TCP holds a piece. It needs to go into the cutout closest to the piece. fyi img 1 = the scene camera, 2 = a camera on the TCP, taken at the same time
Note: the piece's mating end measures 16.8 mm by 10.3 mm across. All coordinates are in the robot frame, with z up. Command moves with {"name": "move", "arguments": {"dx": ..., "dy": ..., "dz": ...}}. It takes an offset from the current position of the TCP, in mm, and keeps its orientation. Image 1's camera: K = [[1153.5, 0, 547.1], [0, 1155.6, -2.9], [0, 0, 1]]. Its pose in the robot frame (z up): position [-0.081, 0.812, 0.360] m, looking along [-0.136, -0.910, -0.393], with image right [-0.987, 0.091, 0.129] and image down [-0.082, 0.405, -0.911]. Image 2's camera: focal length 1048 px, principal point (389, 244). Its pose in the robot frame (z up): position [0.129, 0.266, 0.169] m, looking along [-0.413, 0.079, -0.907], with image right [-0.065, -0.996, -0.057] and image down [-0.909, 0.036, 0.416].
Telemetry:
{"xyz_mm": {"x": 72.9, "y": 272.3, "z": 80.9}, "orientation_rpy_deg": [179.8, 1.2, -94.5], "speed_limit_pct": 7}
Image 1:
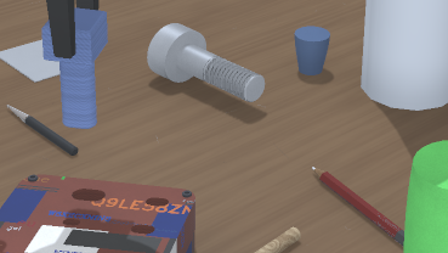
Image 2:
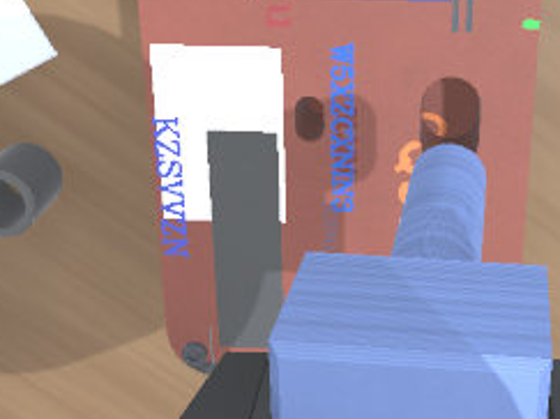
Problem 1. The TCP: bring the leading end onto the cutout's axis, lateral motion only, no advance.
{"name": "move", "arguments": {"dx": -3.3, "dy": 0.1, "dz": 0.0}}
